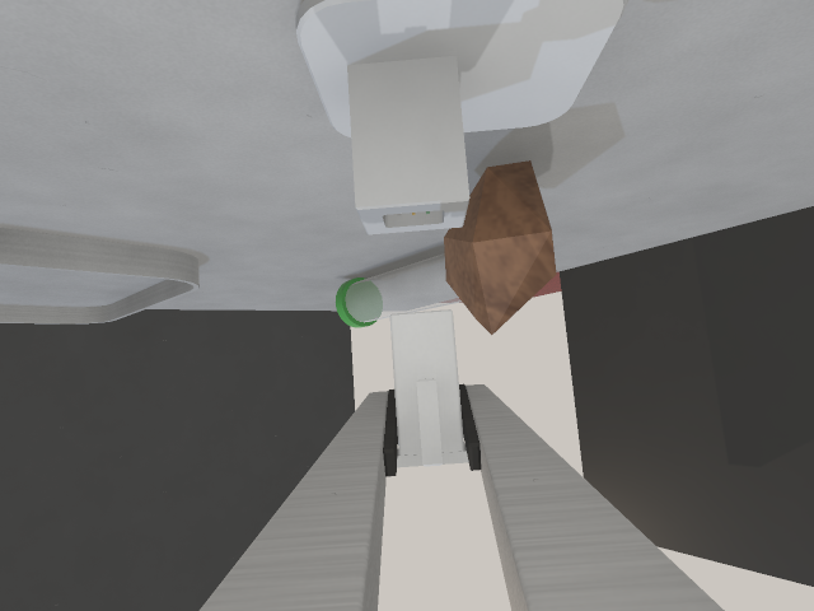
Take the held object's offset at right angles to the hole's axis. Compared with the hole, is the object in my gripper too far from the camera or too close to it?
It's too close to the camera.
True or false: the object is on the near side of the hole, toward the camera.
True
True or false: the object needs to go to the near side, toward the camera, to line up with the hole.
False
